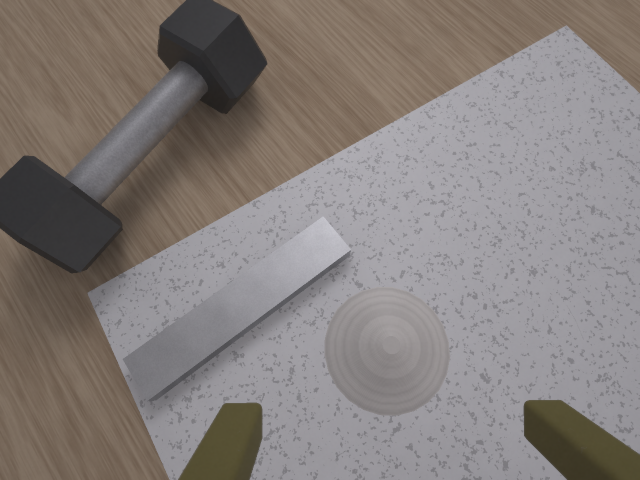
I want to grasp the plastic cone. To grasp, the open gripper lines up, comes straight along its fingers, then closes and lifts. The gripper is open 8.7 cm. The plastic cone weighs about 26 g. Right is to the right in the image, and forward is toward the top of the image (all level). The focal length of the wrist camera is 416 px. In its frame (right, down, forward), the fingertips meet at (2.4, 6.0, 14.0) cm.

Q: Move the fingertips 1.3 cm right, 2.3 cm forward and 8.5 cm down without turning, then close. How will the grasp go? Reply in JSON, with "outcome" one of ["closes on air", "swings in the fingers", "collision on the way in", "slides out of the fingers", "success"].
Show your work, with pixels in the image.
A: Open fingertips: (310, 362) and (468, 361)
Their height above the table: 0.9 cm
Way in: clear.
The fingers overlap it by 0.8 cm from their tips.
They meet a corner or a slope.
That's too steep for friction to hold.
Answer: {"outcome": "slides out of the fingers"}

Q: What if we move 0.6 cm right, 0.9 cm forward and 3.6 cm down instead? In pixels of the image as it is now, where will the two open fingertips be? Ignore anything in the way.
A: (290, 390) and (494, 388)
